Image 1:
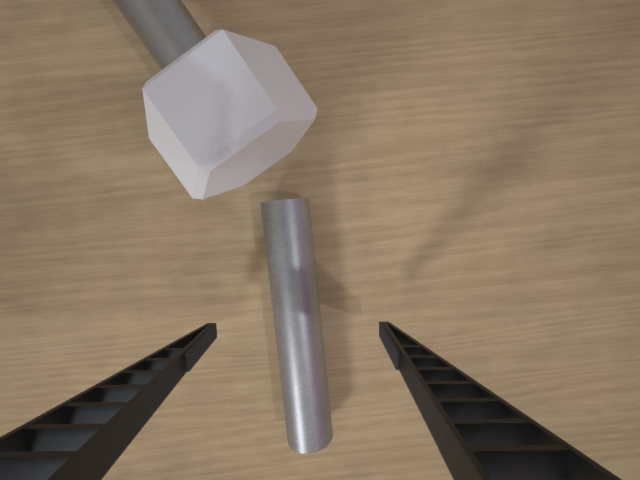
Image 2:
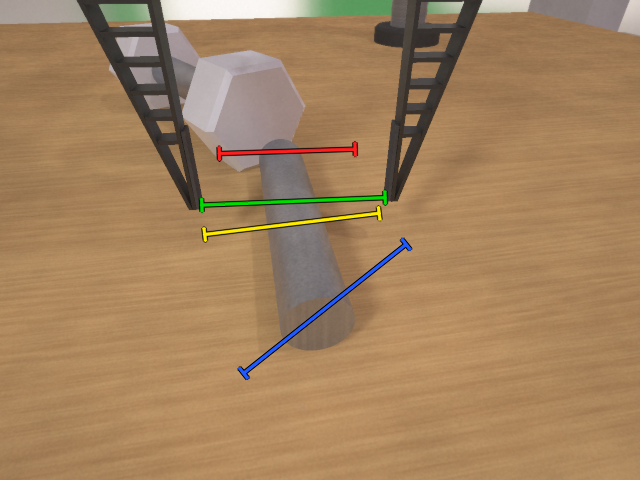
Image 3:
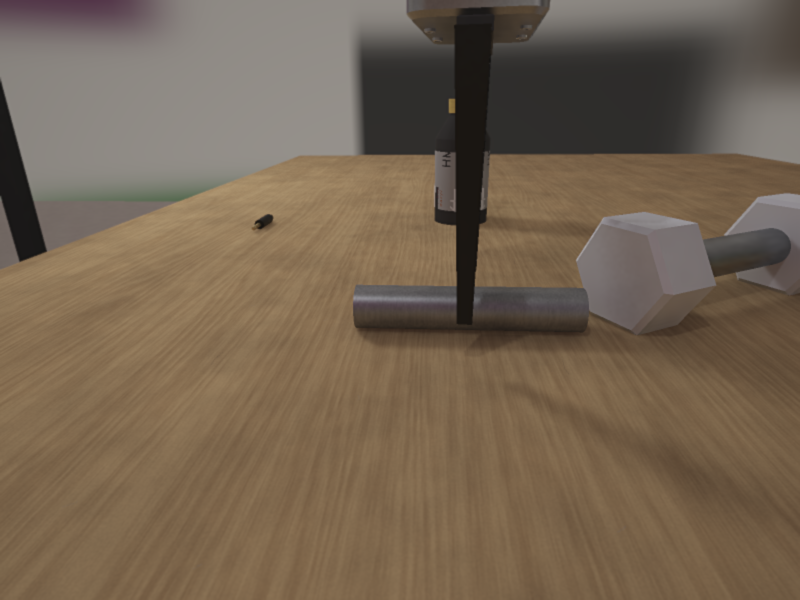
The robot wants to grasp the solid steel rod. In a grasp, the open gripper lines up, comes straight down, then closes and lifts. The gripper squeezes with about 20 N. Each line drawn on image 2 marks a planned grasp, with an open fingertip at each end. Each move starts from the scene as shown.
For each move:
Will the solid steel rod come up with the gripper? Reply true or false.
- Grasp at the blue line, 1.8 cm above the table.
false
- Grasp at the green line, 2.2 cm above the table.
false
